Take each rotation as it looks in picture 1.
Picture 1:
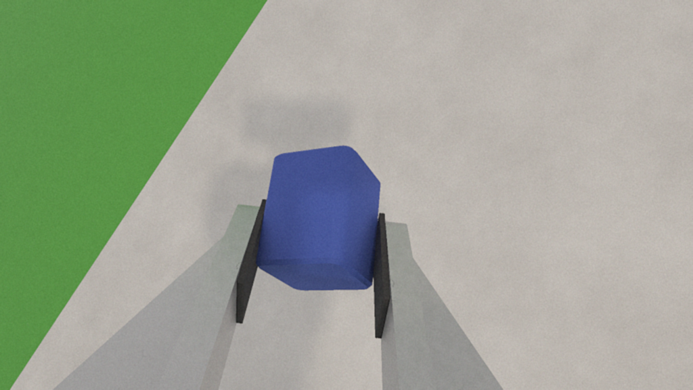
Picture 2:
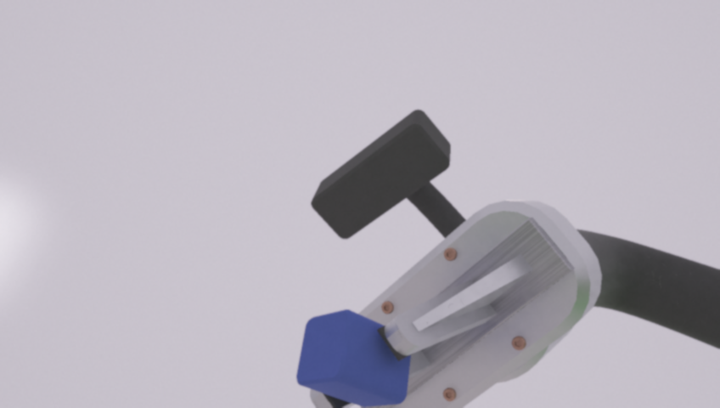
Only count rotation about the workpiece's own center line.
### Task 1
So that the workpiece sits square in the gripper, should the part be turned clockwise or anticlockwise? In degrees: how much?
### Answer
clockwise, 28°
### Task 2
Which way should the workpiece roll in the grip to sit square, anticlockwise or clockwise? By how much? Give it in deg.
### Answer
clockwise, 28°
